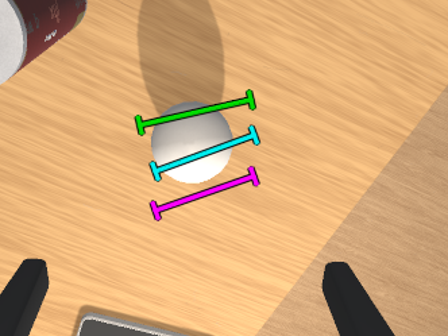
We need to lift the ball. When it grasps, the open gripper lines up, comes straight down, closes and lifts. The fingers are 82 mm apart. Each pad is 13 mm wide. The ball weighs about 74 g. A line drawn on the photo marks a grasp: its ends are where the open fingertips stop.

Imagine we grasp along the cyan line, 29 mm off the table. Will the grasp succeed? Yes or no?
Yes
